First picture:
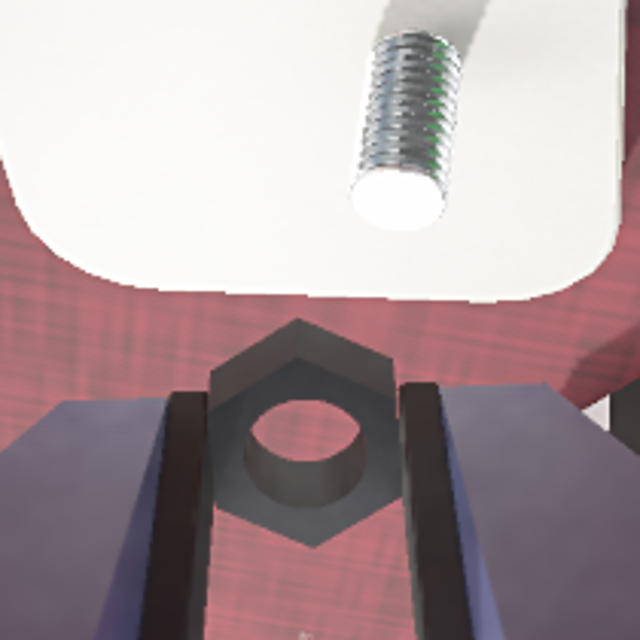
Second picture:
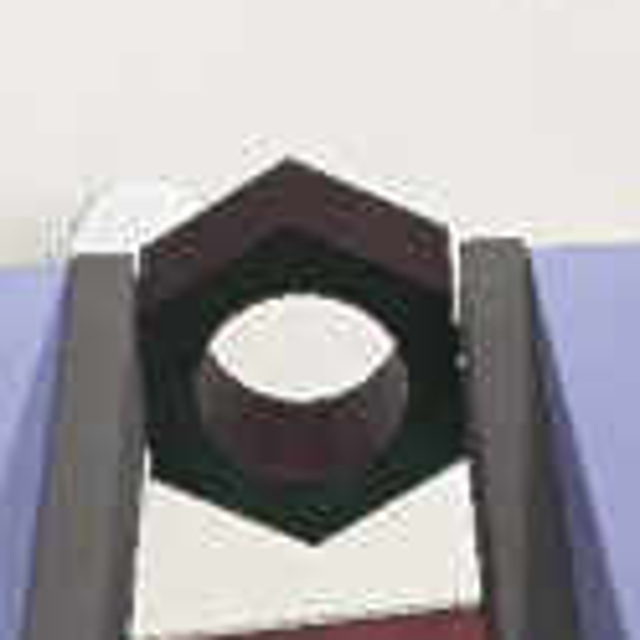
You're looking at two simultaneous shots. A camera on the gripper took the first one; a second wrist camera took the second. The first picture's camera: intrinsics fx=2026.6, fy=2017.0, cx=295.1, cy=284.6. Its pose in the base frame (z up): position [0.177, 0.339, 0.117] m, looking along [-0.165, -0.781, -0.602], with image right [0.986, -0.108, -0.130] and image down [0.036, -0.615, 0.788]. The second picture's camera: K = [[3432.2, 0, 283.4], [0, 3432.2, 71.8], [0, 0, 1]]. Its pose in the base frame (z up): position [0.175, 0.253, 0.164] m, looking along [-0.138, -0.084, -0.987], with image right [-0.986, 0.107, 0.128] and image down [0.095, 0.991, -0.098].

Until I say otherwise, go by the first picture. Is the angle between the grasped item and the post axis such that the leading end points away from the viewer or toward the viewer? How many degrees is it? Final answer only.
30° away
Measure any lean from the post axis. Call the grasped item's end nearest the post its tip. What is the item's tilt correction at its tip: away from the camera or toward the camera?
The tip needs 30° toward the camera.
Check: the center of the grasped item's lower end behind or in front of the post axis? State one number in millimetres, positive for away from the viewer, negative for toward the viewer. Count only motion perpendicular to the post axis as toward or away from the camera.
-2.4
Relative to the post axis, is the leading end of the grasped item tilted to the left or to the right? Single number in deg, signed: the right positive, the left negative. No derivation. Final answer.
-5
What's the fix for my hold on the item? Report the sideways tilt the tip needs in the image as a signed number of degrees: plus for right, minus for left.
5°
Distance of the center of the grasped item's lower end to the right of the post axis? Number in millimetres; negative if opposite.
-3.4
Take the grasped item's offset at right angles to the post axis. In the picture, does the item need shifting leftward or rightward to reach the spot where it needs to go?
It needs shifting rightward.
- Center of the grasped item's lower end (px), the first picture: [305, 409]
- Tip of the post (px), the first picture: [397, 201]
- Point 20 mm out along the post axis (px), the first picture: [359, 487]
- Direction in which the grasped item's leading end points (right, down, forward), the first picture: [0.00, -0.40, 0.92]
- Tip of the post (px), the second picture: [148, 252]
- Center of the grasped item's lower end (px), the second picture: [301, 311]
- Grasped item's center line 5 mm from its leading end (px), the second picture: [301, 388]
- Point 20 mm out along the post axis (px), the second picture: [207, 222]
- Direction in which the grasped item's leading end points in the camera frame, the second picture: [0.00, -0.40, 0.92]
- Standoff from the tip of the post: 17.1 mm
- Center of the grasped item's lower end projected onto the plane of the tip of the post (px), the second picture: [238, 325]
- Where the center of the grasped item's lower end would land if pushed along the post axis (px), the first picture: [342, 167]
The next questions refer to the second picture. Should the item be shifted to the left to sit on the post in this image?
Yes
